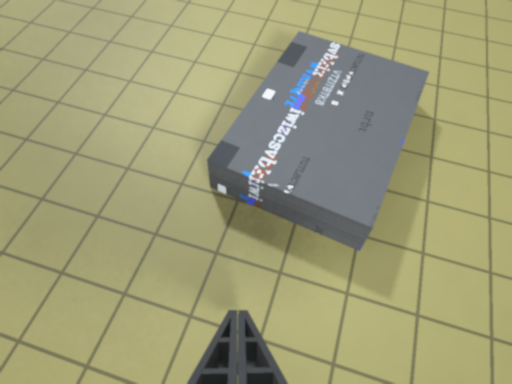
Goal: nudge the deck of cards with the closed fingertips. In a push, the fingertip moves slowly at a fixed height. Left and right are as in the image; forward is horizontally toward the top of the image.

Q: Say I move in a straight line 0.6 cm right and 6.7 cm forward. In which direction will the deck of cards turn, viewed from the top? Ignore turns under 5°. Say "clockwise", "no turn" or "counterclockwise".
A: clockwise

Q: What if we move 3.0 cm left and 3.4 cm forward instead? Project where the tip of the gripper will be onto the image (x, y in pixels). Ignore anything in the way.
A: [160, 225]

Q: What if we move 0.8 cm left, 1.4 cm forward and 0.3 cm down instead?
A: [216, 280]

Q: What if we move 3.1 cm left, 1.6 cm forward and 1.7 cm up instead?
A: [139, 249]
